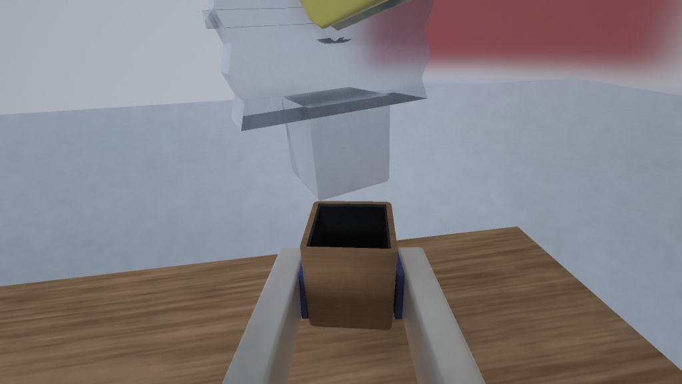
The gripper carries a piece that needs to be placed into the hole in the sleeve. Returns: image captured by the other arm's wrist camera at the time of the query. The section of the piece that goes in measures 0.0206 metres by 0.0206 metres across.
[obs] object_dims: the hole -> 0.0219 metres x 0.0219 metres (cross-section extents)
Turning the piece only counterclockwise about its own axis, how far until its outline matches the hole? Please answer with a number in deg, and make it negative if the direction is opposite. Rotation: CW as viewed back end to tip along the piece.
-31

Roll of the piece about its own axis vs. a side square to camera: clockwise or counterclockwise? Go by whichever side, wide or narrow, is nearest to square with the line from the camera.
counterclockwise

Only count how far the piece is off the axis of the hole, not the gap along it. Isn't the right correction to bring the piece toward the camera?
Yes

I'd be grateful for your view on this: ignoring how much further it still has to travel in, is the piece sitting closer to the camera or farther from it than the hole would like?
farther

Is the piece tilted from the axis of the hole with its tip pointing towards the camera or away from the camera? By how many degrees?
towards, 1°

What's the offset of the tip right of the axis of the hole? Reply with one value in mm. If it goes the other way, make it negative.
-3.1

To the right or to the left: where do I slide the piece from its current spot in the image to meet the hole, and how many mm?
To the right, 3.1 mm

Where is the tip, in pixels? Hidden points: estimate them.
(338, 177)

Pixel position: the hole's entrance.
(350, 223)

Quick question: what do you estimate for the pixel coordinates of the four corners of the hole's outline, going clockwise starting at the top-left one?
(320, 204), (384, 205), (388, 247), (308, 245)

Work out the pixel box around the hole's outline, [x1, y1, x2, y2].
[308, 204, 388, 247]

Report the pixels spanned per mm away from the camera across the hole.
1.9

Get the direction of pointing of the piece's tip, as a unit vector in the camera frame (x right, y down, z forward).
[0.07, 0.89, 0.44]

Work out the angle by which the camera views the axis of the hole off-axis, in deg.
55°

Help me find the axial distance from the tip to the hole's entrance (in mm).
15.3 mm

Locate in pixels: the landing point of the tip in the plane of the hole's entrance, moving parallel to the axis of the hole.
(340, 222)

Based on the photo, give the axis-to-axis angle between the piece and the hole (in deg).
2°
